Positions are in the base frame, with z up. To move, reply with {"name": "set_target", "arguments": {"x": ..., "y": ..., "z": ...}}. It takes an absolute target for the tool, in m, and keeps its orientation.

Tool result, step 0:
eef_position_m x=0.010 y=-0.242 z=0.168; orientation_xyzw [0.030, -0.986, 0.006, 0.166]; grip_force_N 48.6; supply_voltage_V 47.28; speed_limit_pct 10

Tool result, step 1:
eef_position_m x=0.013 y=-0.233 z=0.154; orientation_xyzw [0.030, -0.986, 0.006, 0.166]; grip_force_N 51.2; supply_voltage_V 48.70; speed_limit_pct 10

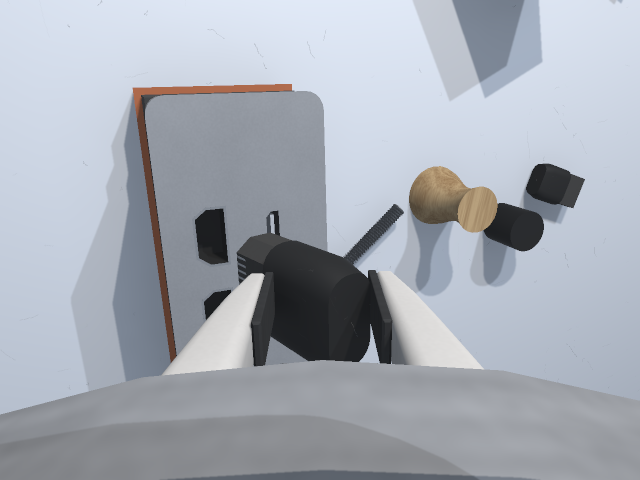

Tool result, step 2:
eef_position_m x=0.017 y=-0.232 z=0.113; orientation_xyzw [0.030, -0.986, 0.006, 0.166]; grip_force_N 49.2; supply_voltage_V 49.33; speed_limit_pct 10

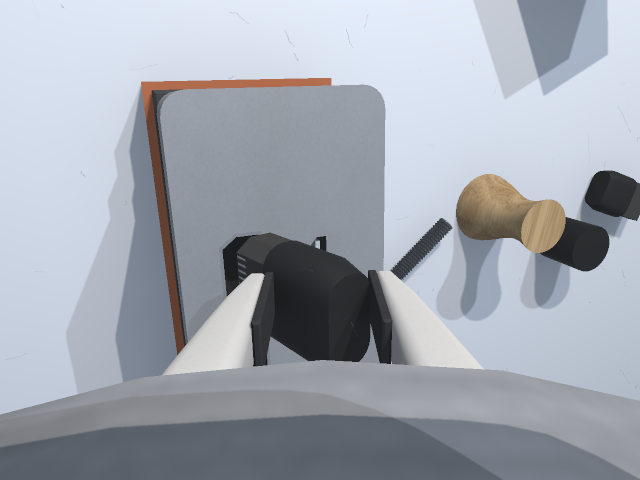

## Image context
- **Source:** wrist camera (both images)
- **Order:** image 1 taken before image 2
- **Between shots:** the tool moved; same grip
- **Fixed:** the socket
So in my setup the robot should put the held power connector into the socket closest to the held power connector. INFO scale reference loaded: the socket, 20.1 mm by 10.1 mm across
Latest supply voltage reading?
49.33 V

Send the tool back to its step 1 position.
{"name": "set_target", "arguments": {"x": 0.013, "y": -0.233, "z": 0.154}}
